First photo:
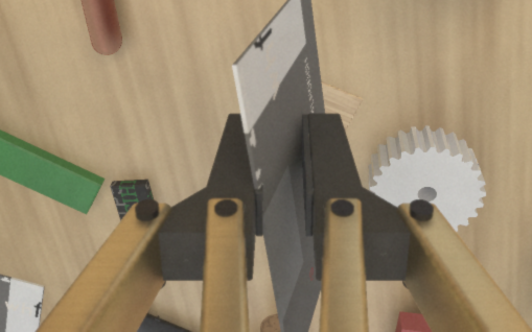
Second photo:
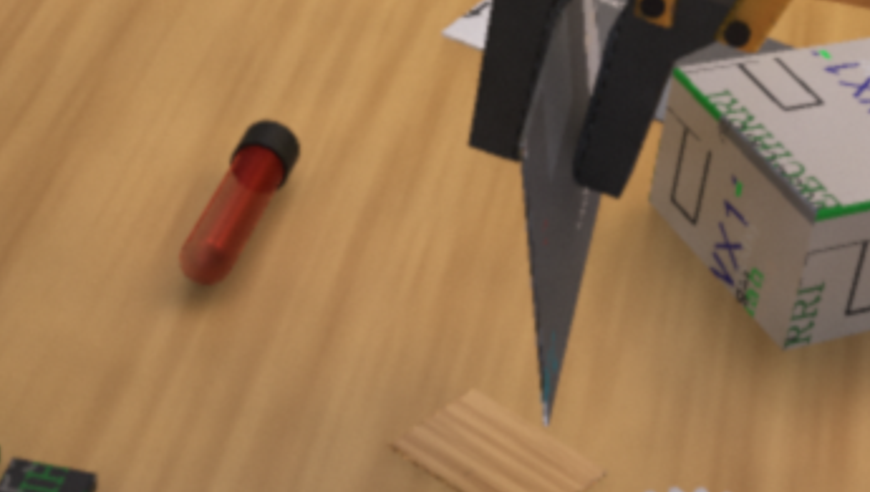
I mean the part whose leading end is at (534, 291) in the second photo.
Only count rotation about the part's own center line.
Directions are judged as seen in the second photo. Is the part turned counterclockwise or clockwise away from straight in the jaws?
counterclockwise
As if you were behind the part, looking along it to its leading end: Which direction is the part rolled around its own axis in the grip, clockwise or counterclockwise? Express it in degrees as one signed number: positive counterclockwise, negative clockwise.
-17
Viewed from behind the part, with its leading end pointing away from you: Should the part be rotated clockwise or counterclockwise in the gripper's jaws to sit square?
counterclockwise
